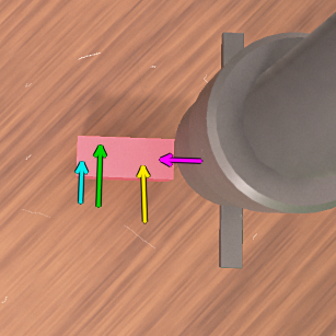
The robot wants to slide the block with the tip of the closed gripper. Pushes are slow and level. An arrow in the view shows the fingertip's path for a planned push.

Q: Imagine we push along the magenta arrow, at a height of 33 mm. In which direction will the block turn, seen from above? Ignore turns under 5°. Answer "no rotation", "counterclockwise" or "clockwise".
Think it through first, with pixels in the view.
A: The push goes from [200, 161] to [161, 159].
In the view, it goes mostly left.
The center of mass is at [123, 159].
The push's line passes through the center of mass.
Pushing left, through the center of mass, slides it with almost no turn.
Answer: no rotation
